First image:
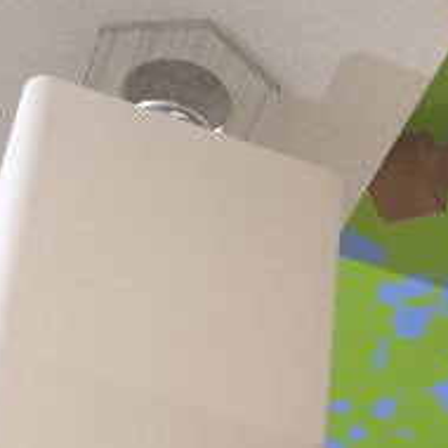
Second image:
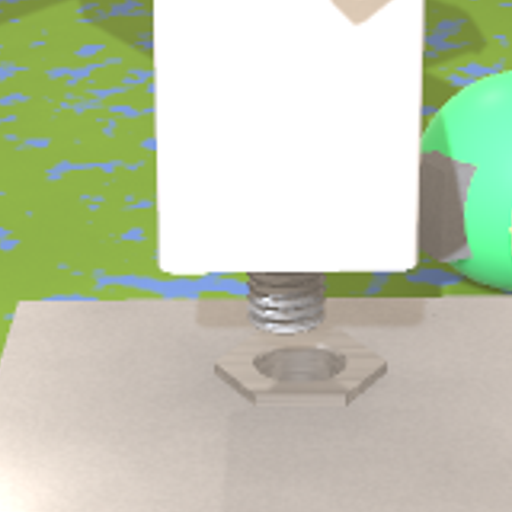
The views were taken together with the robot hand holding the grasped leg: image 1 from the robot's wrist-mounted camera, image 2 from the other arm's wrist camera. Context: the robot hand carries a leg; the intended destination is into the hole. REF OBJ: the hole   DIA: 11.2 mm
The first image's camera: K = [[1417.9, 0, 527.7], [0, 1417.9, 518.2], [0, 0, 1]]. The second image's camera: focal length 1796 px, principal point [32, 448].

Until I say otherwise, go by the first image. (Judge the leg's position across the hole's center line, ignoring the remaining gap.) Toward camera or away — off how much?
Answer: 2 mm toward the camera.
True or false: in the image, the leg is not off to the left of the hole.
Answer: False
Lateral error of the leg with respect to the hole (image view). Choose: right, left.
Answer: Left
